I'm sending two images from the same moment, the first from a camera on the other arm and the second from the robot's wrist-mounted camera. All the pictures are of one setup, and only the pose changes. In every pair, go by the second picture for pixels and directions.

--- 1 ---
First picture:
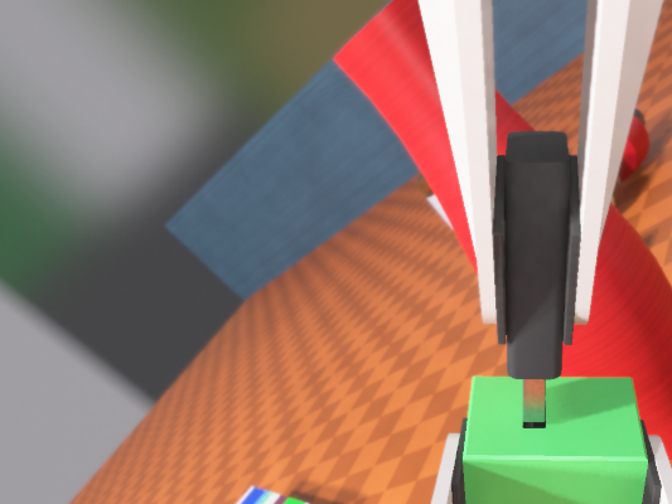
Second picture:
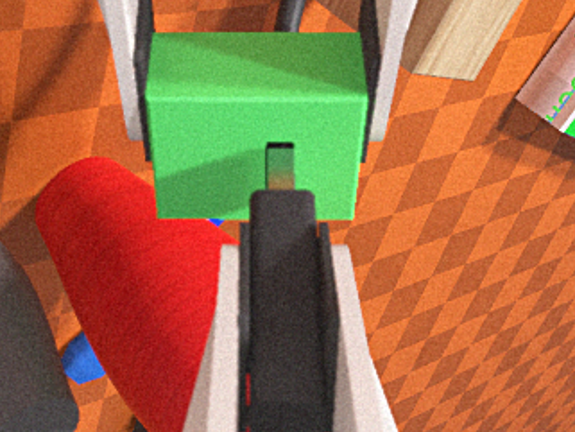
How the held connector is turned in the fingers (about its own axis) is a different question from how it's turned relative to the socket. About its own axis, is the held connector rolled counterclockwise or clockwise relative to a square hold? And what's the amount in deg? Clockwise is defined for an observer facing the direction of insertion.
0°
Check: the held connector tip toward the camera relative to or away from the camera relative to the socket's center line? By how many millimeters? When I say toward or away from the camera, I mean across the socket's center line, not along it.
away, 0.1 mm
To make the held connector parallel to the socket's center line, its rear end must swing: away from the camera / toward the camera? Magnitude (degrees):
0°
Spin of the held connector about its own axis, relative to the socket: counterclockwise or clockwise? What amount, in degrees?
0°

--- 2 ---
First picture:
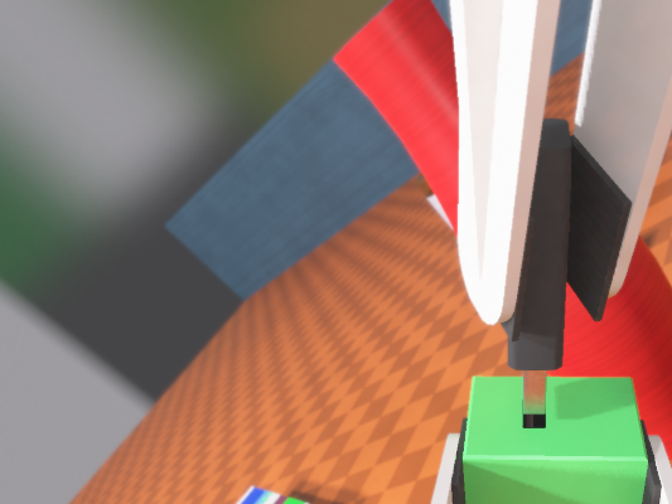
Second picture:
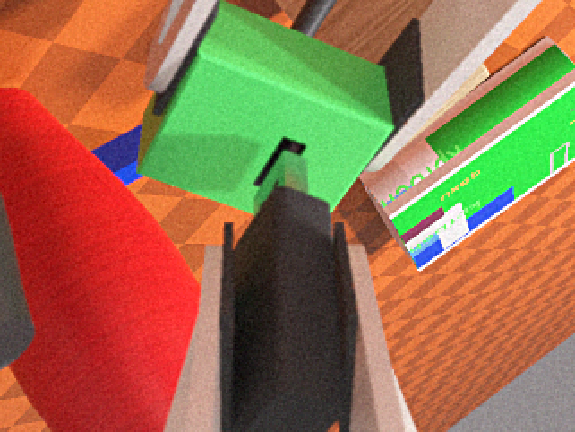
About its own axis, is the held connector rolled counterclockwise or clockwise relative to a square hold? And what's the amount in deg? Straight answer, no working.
clockwise, 25°
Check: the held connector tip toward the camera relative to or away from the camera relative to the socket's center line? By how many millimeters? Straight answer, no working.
0.0 mm
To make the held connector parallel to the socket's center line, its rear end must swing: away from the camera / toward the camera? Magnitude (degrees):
0°
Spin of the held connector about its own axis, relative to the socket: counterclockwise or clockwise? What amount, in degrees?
0°

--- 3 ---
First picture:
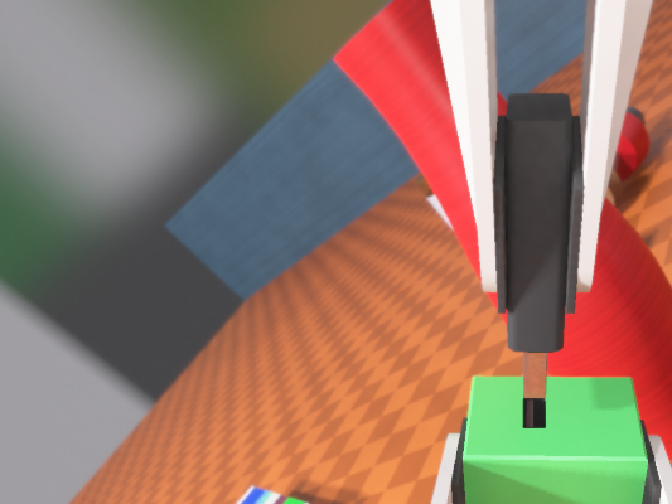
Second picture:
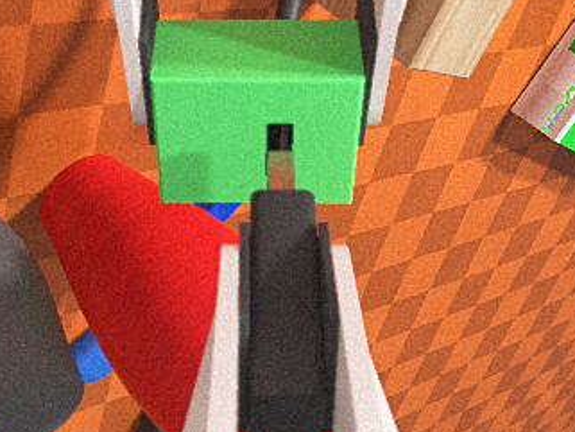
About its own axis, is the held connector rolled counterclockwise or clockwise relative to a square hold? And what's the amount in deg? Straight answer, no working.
0°
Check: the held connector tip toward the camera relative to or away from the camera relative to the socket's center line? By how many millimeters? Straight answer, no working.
0.0 mm
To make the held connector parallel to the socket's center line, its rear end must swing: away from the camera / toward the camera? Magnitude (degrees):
0°
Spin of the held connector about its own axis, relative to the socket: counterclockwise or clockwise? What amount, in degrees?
0°

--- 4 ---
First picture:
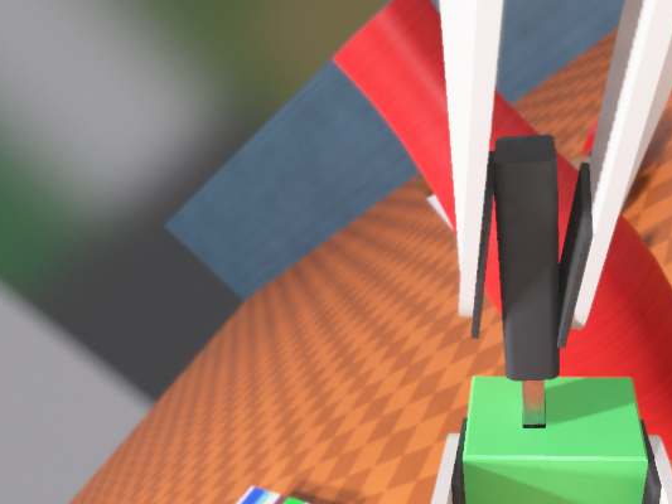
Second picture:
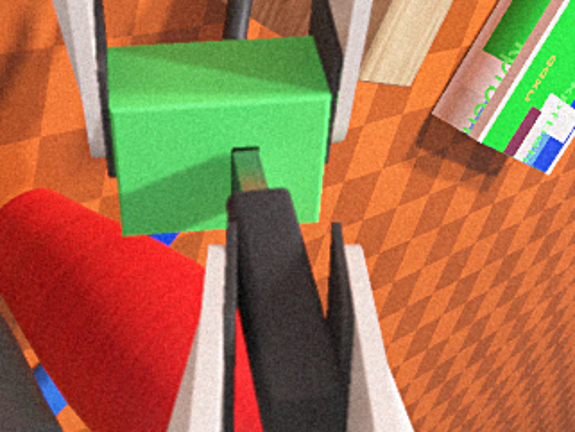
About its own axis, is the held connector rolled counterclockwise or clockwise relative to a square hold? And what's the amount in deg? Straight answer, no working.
0°
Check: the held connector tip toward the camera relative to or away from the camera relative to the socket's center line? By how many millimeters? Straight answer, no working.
0.0 mm
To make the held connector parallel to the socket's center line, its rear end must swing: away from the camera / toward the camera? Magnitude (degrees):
toward, 3°
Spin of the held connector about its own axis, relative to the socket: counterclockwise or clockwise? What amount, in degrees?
counterclockwise, 1°

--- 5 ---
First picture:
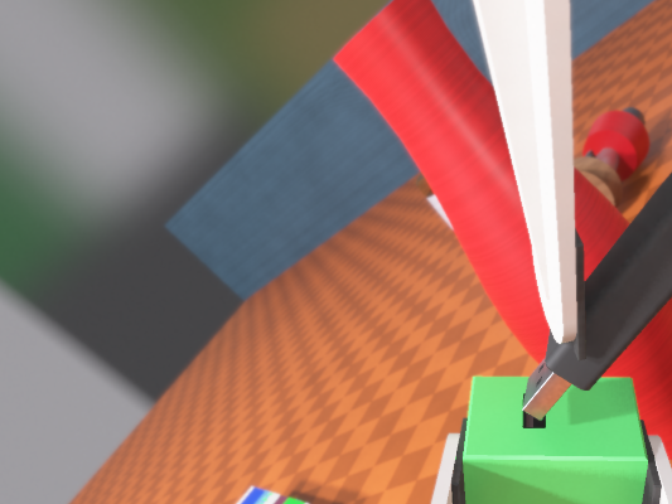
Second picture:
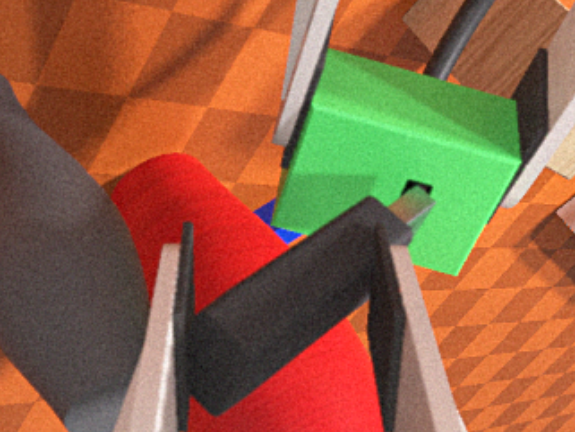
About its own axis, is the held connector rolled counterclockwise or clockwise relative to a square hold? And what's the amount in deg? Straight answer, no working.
clockwise, 23°
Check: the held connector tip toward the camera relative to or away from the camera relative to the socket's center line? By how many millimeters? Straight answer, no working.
toward, 1.5 mm
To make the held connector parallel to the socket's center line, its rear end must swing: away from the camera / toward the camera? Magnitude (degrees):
away, 12°
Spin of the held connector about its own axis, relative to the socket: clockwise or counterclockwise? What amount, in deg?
clockwise, 6°
